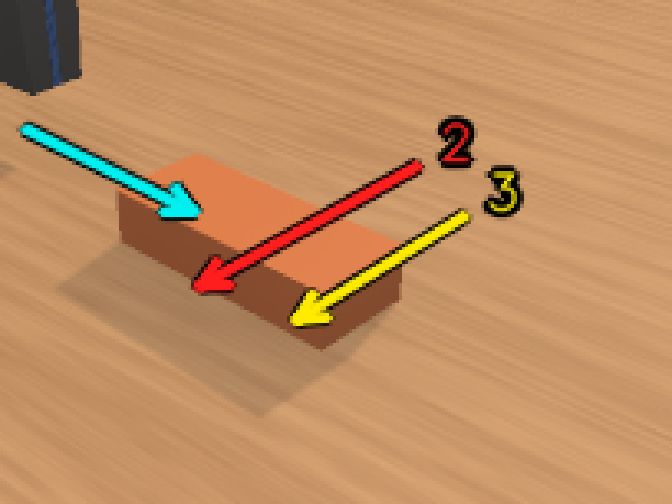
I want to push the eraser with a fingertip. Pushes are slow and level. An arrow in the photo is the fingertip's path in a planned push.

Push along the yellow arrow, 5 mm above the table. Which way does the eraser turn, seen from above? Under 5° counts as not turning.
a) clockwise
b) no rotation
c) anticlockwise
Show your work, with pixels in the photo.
The push goes from (463, 216) to (297, 319).
In the photo, it goes mostly left.
The center of mass is at (253, 242).
The push's line passes below the center of mass.
Pushing left, below the center of mass, turns it clockwise.
Answer: a
